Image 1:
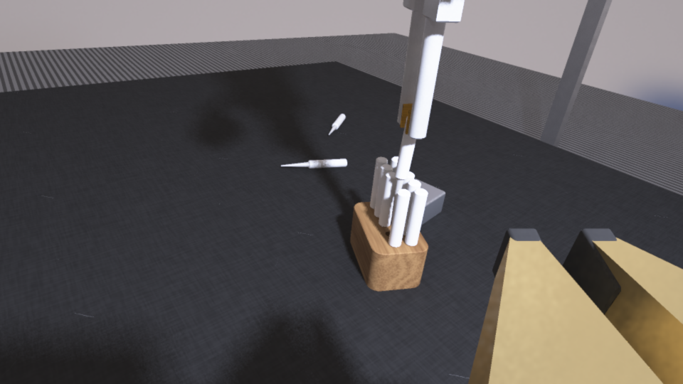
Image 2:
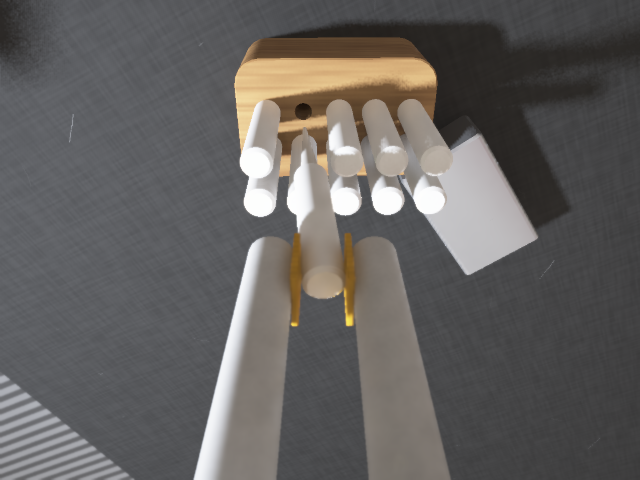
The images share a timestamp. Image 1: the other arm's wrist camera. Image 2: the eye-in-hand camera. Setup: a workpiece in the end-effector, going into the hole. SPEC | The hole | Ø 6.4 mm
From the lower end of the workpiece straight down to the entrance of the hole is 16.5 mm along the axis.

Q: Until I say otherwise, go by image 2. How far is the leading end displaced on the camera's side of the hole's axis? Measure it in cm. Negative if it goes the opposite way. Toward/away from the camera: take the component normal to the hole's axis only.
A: 0.0

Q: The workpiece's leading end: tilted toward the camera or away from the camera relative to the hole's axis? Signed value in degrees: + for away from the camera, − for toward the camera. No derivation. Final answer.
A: -4

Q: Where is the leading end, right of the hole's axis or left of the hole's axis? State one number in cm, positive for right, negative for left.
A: 0.1

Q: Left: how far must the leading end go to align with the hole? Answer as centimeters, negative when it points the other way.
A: 0.1

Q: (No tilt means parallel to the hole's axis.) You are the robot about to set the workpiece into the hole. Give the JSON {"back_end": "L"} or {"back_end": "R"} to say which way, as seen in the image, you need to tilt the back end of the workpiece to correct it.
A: {"back_end": "L"}

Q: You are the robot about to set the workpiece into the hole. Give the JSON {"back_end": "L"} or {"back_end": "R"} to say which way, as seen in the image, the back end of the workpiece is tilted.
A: {"back_end": "R"}
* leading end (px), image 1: [392, 215]
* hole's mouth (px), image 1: [389, 233]
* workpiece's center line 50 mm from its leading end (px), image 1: [405, 155]
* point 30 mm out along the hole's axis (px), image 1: [394, 201]
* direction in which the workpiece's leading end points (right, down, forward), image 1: [-0.14, 0.89, 0.43]
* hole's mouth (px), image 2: [303, 111]
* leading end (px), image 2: [304, 128]
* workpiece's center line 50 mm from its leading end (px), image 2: [315, 210]
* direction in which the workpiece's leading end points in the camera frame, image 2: [-0.09, -0.60, 0.79]
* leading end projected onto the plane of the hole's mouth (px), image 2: [304, 112]
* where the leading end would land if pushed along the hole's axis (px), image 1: [389, 233]

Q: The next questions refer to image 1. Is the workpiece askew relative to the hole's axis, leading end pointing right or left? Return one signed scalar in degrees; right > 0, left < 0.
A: -2

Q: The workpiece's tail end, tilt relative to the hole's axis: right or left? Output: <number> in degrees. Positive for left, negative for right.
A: -2

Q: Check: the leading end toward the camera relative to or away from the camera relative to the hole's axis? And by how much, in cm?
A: away, 0.1 cm
